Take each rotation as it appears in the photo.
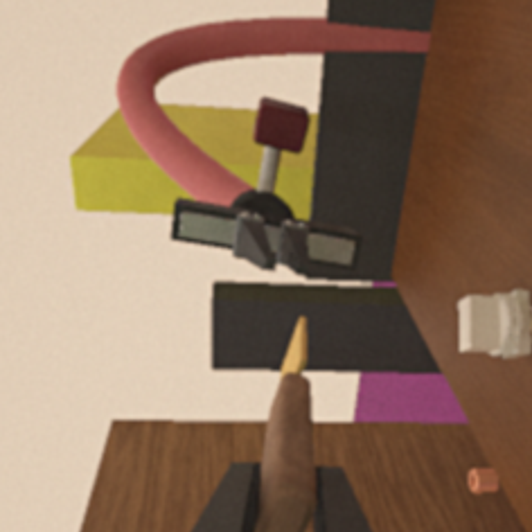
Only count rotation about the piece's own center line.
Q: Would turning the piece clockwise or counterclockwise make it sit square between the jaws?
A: Counterclockwise
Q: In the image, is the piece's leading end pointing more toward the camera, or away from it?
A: Away
